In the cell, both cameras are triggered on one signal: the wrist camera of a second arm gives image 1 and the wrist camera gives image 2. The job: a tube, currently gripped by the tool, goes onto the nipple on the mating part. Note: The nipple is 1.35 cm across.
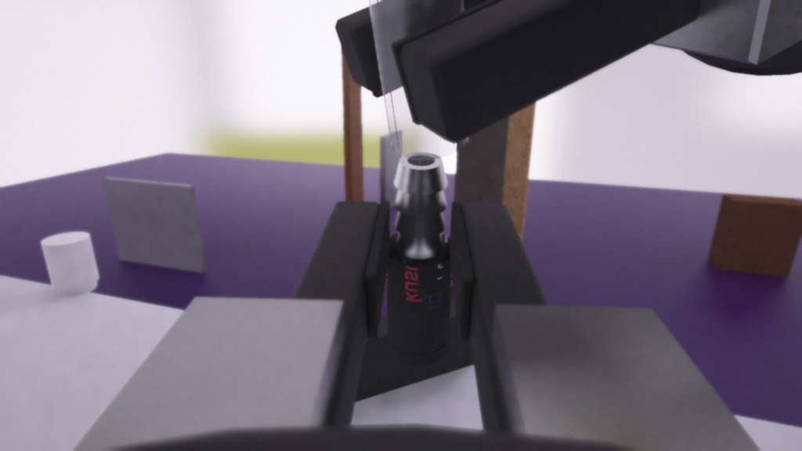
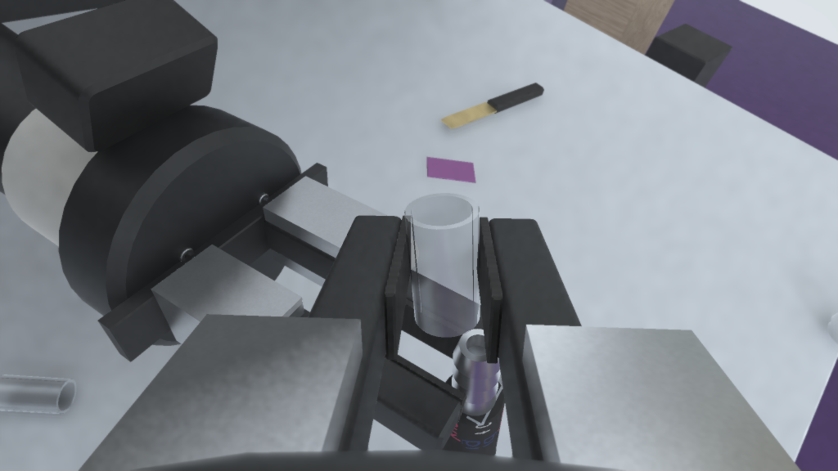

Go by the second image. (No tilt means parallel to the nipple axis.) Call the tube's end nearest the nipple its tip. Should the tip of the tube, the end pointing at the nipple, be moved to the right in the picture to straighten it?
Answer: No
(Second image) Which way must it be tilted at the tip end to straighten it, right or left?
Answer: left
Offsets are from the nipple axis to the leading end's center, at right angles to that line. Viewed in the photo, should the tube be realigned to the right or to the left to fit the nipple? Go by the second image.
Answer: Right
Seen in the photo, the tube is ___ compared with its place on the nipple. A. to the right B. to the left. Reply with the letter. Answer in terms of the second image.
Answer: B
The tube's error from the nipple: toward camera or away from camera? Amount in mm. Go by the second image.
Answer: Away from camera, 2.0 mm.
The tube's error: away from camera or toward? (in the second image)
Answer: Away from the camera.
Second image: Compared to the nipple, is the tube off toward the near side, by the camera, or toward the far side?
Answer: Toward the far side, 2.0 mm.
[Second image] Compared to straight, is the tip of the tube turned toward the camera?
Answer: Yes
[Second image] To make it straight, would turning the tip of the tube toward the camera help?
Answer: No
